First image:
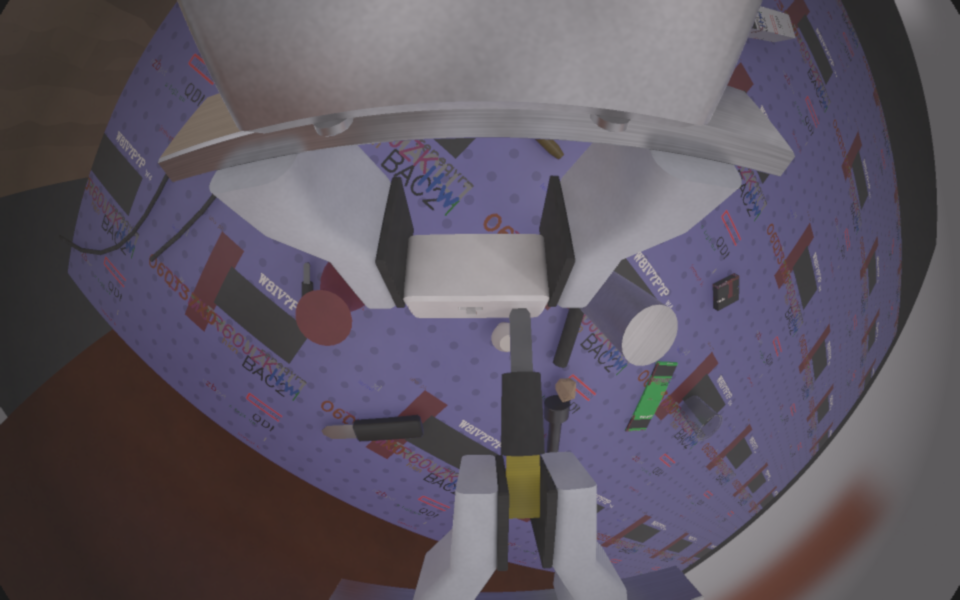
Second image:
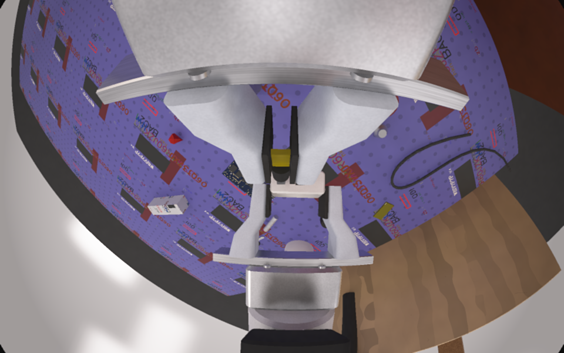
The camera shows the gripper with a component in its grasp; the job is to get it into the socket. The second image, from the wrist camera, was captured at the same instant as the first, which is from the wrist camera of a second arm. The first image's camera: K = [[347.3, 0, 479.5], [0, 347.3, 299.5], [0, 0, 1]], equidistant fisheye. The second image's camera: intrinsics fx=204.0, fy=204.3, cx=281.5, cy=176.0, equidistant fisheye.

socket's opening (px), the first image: (471, 310)
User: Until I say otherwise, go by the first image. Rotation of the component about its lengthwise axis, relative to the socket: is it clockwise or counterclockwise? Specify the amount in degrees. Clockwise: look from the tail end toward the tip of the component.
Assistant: 1° counterclockwise
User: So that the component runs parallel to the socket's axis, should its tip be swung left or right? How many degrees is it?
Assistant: 0°
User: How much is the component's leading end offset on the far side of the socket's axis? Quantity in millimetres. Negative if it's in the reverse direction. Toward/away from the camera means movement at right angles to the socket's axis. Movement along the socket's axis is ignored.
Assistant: -0.2
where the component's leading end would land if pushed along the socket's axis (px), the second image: (281, 181)
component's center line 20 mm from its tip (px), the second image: (281, 172)
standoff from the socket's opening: 0.2 mm
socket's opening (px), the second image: (300, 180)
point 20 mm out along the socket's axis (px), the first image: (470, 394)
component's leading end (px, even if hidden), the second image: (281, 181)
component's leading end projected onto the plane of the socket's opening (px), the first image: (518, 309)
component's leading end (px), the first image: (518, 310)
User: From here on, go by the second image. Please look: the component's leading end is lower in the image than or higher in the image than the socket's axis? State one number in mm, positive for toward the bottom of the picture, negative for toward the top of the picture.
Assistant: 0.3
